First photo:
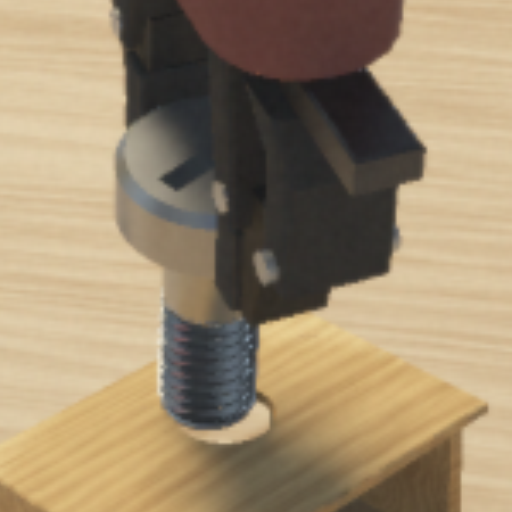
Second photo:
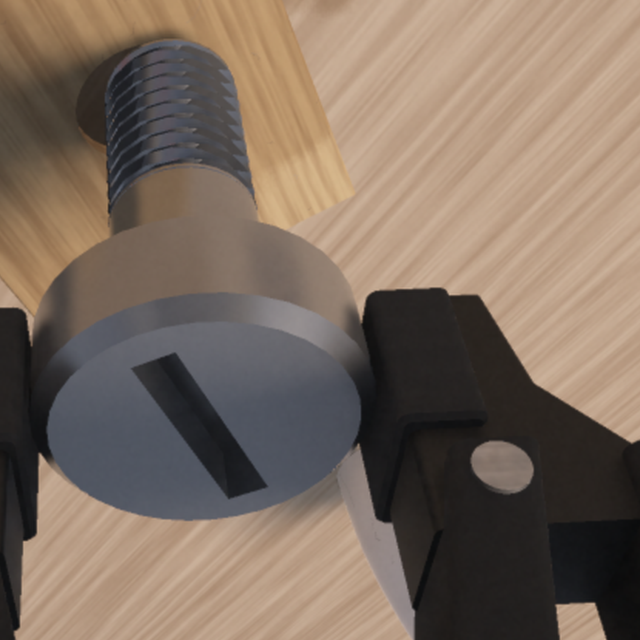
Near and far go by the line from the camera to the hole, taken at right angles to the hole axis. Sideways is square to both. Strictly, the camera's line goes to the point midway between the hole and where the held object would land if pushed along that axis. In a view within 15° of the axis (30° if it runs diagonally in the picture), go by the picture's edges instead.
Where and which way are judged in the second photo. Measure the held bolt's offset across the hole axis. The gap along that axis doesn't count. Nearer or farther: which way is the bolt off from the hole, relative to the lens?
Nearer
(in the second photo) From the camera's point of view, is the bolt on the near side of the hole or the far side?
The near side.
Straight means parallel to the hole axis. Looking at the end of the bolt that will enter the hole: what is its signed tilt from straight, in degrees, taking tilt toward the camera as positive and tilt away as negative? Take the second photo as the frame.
-6°
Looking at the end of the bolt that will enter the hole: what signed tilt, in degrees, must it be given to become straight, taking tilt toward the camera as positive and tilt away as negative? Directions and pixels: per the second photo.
6°
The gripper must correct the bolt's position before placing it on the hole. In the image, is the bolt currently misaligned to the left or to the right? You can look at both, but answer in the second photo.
To the right
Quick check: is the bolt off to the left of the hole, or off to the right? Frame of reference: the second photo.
It's off to the right.
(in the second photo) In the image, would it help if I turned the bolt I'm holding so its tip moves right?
No
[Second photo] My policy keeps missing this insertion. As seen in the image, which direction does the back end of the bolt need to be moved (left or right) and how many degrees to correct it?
Right, 11 degrees
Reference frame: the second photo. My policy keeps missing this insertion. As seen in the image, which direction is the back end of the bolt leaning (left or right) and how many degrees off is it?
Left, 11 degrees
